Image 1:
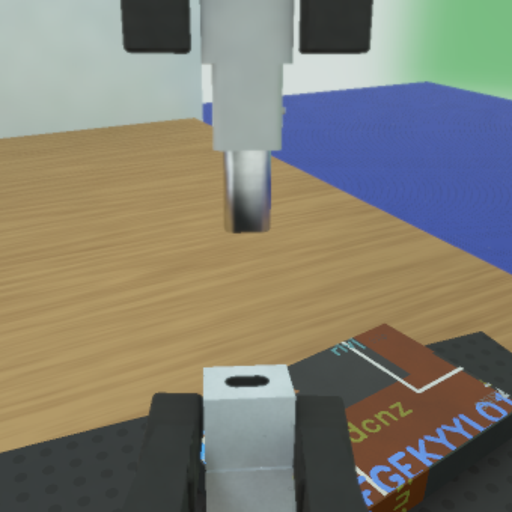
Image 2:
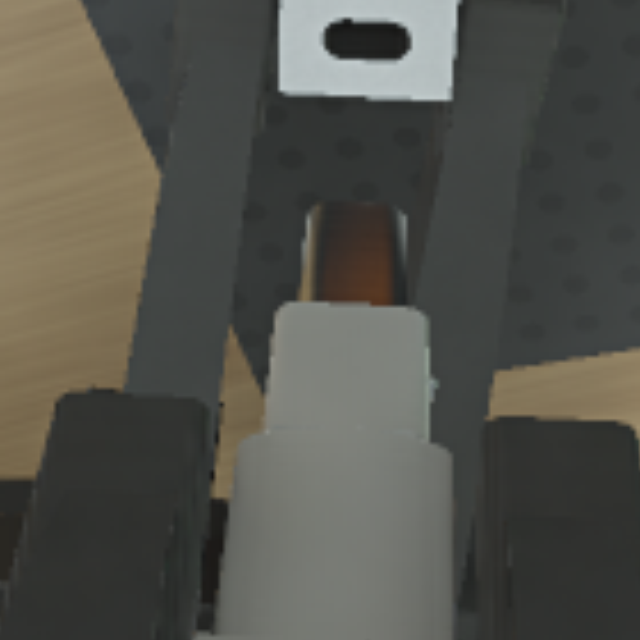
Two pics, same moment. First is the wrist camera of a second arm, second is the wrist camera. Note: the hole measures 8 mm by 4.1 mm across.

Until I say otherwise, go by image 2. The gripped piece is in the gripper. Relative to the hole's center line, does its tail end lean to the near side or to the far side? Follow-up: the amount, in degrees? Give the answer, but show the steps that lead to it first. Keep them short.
If it were straight, the gripped piece would be seen about 35° from end-on
It's seen about 35° from end-on
Its tail end leans 35 - 35 = 0°
Answer: 0 deg
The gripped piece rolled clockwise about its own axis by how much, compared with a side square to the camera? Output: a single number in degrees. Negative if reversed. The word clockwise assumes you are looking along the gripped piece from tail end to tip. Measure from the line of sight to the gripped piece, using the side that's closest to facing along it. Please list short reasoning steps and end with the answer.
Across its tip, its midline runs from (307, 217) to (406, 223)
Square to the camera, that would run from (307, 217) to (406, 223)
So it's rolled about 0°
Answer: 0
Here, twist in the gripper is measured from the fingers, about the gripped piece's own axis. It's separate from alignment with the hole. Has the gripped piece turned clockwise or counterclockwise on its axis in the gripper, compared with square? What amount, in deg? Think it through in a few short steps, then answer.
Across its tip, its midline runs from (307, 217) to (406, 223)
Square in the fingers, that would run from (307, 217) to (406, 223)
So it's rolled about 0°
Answer: 0 deg
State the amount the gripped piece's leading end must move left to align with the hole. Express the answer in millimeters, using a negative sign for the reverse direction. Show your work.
Tip at (357, 220), hole at (366, 40)
Gap along the axis ≈ 27.4 mm
Pushed straight in, it lands at (366, 40)
Its miss has a component of 0.0 px left
Scale that way ≈ 11.37 px/mm
Offset = 0.0 / 11.37 = 0.0 mm
Answer: 0.0
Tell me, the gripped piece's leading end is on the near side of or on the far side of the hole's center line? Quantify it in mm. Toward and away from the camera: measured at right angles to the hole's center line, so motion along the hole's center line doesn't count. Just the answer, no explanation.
0.0 mm
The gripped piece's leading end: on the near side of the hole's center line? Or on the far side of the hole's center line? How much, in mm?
0.0 mm
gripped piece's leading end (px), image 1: (247, 230)
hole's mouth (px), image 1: (247, 381)
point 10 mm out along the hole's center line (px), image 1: (247, 329)
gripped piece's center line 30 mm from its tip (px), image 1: (247, 28)
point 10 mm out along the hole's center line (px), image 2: (363, 99)
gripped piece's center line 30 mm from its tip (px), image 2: (341, 508)
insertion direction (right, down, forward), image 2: [0.04, -0.48, 0.88]
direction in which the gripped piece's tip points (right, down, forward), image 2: [0.04, -0.48, 0.88]
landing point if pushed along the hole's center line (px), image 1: (247, 381)
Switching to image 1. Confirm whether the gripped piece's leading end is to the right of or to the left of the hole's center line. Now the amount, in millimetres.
0.0 mm
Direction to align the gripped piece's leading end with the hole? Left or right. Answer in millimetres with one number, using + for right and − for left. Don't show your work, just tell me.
0.0
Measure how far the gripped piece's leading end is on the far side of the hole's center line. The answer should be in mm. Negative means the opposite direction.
0.0
